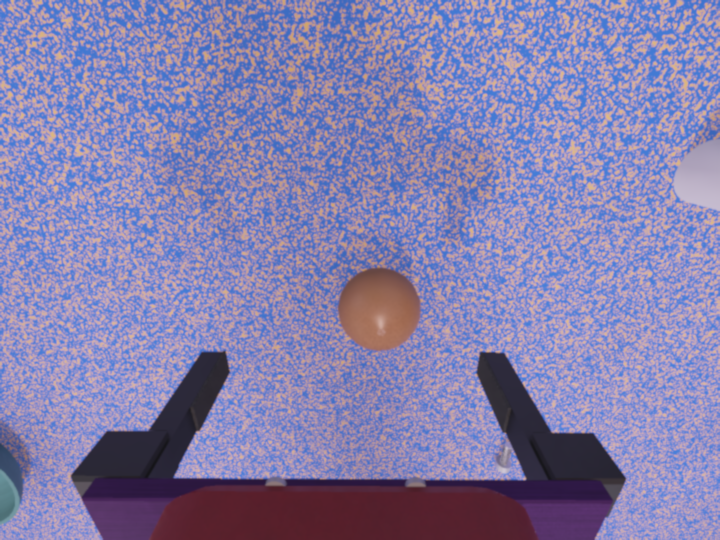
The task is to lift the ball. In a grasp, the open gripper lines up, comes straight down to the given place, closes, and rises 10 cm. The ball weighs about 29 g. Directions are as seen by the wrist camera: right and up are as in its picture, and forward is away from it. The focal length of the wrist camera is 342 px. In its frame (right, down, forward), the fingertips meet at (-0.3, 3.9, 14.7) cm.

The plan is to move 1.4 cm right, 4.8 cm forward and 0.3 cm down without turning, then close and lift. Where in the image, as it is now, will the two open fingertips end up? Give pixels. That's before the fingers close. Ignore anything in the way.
(285, 343) and (473, 344)

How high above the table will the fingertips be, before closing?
2.5 cm

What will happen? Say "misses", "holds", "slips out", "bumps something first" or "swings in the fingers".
slips out
